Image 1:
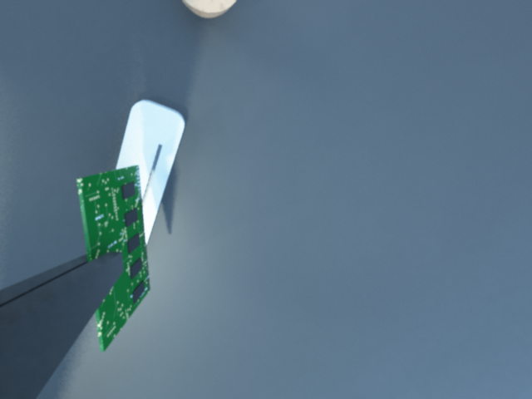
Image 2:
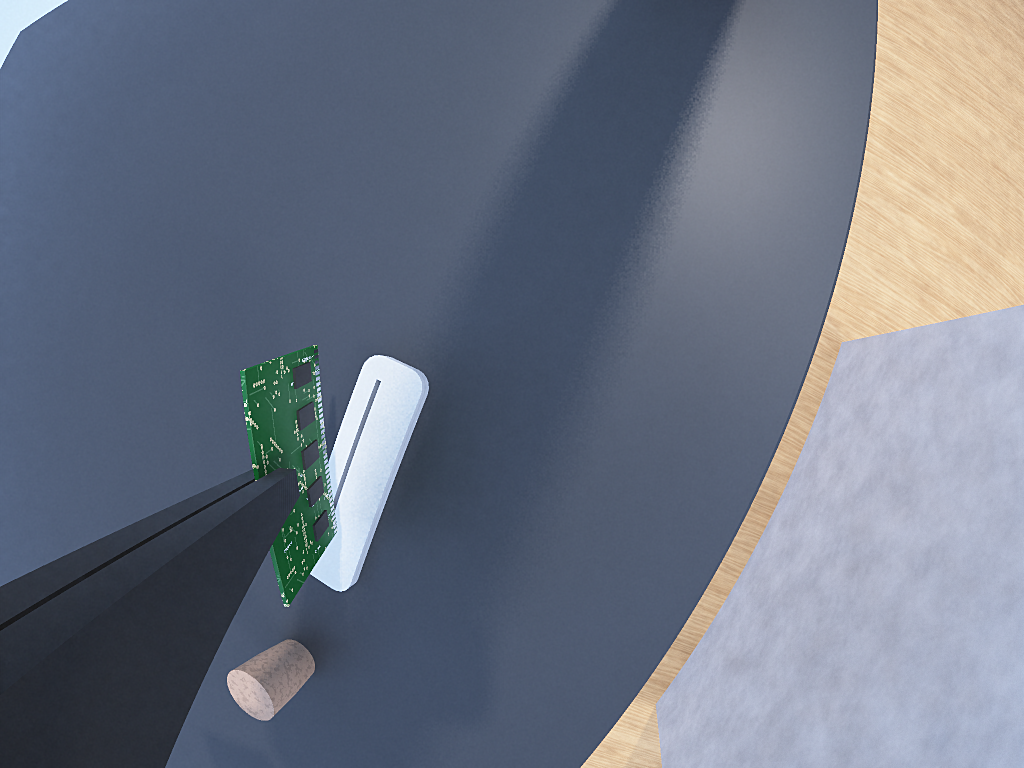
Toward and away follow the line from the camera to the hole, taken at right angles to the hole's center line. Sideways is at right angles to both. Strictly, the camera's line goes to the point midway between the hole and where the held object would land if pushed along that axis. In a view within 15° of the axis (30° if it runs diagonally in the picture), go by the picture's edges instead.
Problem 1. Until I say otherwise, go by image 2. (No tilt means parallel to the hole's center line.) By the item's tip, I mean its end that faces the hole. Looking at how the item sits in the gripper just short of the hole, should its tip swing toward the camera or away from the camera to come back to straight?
Its tip should swing 8° toward the camera.
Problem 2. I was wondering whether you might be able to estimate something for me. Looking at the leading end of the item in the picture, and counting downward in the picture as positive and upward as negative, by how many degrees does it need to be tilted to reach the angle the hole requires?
+15°
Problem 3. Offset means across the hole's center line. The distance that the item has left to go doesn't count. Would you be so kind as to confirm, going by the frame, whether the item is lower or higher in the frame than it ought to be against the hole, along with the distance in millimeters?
Higher, 10.5 mm
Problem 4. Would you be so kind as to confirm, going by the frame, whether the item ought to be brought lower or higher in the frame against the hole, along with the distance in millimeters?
Lower, 10.5 mm
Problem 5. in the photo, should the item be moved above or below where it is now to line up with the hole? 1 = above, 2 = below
2
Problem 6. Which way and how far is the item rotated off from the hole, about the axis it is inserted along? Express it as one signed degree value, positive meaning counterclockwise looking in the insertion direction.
+22°
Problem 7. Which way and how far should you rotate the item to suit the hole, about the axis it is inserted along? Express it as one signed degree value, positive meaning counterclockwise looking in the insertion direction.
-22°
